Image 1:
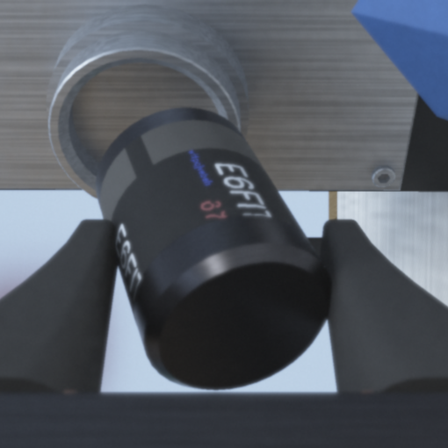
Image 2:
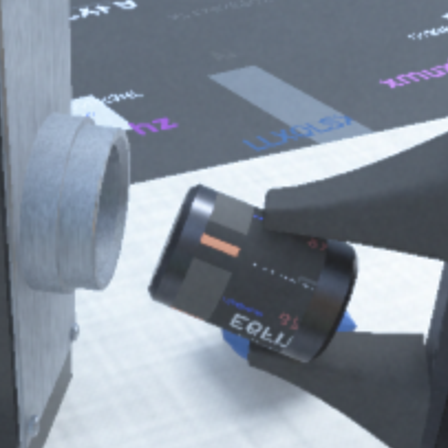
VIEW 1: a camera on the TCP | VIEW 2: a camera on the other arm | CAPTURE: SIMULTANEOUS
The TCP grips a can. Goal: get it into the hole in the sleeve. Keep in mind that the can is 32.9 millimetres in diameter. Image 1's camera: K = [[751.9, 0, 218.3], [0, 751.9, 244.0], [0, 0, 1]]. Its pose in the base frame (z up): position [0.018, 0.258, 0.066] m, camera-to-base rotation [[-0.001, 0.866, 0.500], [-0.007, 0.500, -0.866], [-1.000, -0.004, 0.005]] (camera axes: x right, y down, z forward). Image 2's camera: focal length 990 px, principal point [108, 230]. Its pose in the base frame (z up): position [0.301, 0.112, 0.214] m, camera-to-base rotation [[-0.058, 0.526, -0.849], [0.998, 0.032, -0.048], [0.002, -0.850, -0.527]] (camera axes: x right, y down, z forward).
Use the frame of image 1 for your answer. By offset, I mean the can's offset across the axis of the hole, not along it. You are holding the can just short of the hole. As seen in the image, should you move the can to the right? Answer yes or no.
No
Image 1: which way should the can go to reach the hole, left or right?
left
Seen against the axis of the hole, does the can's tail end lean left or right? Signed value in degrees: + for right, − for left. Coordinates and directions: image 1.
17.6
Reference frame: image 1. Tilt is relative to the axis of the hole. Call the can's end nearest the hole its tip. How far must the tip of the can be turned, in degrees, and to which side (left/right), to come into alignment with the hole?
17.6 degrees, right
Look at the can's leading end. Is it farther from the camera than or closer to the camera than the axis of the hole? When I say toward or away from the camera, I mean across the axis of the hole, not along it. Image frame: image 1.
closer
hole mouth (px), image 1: [144, 137]
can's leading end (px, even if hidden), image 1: [172, 173]
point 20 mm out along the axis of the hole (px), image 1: [136, 190]
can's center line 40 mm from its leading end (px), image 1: [232, 303]
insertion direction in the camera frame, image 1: [0.01, -0.64, 0.77]
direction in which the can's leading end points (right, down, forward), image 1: [-0.30, -0.62, 0.73]
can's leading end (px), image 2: [168, 238]
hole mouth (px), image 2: [113, 210]
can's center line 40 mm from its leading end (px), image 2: [311, 297]
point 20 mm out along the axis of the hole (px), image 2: [189, 219]
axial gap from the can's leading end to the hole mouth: 14.6 mm
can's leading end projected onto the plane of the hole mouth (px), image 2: [113, 232]
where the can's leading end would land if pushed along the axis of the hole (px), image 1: [176, 136]
